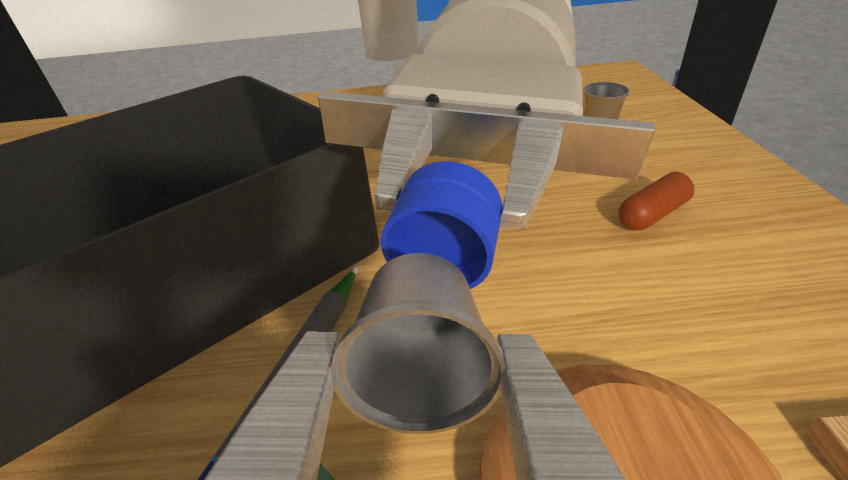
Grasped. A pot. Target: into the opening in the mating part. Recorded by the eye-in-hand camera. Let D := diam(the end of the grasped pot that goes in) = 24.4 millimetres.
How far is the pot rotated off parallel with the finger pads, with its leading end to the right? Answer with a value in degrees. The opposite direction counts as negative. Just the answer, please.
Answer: 0
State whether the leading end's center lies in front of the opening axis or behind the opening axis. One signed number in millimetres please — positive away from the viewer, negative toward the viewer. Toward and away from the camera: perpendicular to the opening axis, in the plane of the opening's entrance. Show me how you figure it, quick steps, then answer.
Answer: Leading end at (419, 294), opening at (435, 253)
Gap along the axis ≈ 18.1 mm
Pushed straight in, it lands at (435, 247)
Its miss has a component of 4.8 px toward the viewer
Scale that way ≈ 2.65 px/mm
Offset = 4.8 / 2.65 = 1.8 mm
So: -1.8
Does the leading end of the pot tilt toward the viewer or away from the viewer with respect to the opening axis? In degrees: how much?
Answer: 13 deg away
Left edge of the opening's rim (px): (386, 236)
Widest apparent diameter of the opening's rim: 103 px
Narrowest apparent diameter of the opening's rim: 75 px
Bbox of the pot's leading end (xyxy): [369, 253, 468, 332]
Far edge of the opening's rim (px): (424, 286)
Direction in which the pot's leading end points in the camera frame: [0.00, -0.53, 0.85]
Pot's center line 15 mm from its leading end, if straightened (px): (402, 343)
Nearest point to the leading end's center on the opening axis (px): (419, 300)
